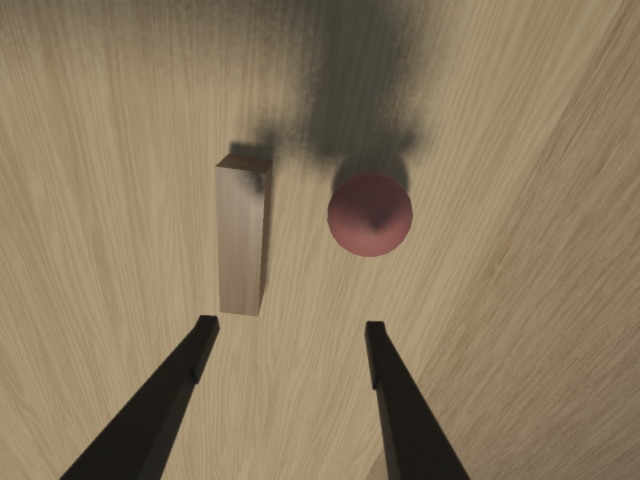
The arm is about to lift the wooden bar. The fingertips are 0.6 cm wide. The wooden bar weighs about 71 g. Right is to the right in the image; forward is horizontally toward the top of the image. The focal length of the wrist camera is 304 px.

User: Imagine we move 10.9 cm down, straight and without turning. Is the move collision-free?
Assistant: No.

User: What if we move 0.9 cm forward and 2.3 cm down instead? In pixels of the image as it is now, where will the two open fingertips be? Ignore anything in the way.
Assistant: [230, 274] and [360, 279]

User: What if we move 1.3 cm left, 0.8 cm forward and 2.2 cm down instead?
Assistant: [203, 276] and [334, 280]

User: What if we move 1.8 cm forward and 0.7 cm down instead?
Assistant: [217, 279] and [366, 285]

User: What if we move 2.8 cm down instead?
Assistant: [235, 282] and [358, 286]
